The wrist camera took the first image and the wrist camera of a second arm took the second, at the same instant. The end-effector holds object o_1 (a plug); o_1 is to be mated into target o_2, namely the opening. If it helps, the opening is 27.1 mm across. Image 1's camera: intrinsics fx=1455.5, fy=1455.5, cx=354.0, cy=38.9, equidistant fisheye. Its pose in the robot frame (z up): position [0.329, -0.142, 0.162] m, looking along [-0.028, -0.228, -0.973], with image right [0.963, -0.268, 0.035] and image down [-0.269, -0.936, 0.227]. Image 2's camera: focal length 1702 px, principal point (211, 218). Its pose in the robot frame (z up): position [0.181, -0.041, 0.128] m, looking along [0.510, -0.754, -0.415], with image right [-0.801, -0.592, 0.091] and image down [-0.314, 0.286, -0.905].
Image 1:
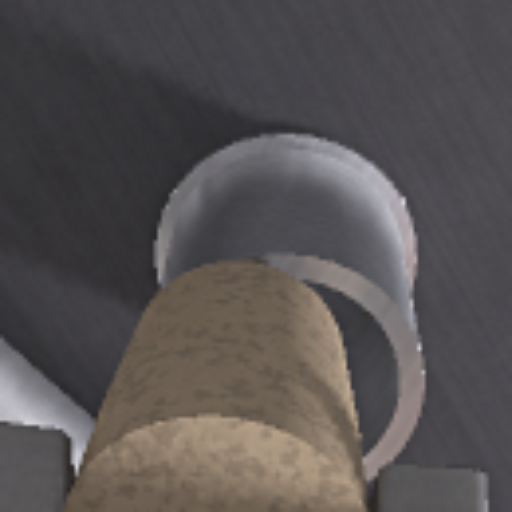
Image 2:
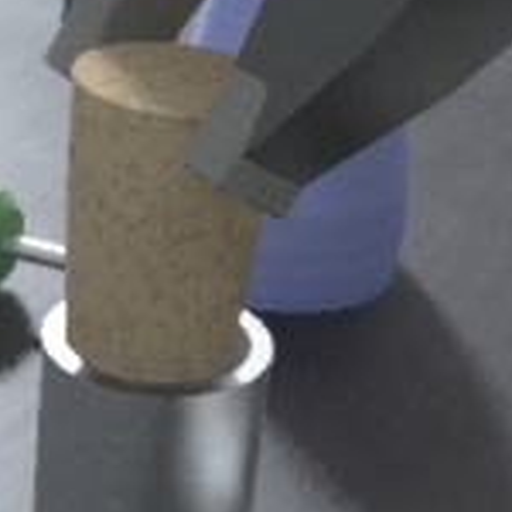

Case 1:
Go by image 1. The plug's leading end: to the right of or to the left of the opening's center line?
Left
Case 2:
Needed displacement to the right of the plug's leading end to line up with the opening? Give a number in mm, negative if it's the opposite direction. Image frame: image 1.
5.2
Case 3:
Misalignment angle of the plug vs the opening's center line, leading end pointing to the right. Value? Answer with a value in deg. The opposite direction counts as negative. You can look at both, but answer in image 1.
1
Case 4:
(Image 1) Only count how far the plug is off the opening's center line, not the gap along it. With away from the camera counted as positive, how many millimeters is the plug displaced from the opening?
-5.0 mm
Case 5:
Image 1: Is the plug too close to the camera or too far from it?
Too close
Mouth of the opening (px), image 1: (282, 385)
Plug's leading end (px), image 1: (238, 357)
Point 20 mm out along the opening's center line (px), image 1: (280, 472)
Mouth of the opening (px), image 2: (158, 337)
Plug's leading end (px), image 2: (149, 338)
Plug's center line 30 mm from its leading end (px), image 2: (172, 137)
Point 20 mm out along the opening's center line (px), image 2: (169, 210)
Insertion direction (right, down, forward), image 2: [-0.09, 0.91, 0.41]
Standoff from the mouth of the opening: 3.6 mm
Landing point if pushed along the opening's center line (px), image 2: (147, 361)
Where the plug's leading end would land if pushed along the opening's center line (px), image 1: (239, 343)
